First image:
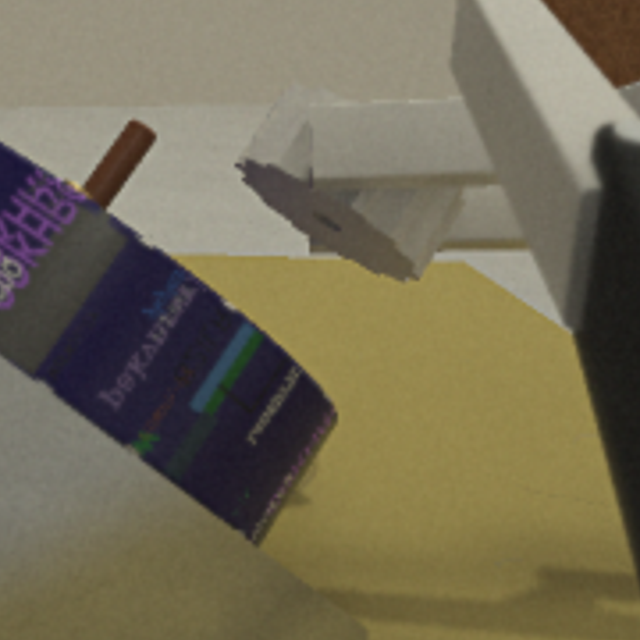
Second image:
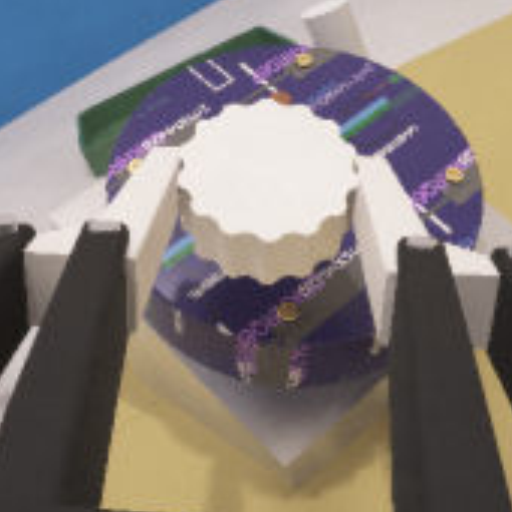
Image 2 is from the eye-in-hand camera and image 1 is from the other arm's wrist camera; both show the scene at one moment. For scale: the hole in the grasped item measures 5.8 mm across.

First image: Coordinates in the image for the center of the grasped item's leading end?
(325,221)
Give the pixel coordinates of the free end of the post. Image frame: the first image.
(144,127)
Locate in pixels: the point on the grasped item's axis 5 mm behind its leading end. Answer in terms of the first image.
(341,196)
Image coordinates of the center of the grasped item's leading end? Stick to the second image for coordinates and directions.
(266,210)
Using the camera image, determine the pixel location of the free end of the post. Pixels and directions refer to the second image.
(280,98)
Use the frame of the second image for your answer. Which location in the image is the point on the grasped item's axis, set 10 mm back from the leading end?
(267,180)
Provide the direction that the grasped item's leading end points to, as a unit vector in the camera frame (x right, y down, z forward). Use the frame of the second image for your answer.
[-0.03, 0.59, 0.80]
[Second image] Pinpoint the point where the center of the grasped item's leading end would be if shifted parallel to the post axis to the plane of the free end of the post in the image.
(265,217)
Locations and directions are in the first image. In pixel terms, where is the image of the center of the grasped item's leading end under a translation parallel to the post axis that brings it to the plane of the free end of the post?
(317,234)
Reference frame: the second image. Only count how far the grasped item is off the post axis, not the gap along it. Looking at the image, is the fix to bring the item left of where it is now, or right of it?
The fix is to bring it right.
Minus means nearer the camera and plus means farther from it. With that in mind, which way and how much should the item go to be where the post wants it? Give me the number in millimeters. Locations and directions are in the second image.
+34.2 mm
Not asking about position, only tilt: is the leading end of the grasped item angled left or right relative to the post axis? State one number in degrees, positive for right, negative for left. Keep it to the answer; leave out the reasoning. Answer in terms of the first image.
1
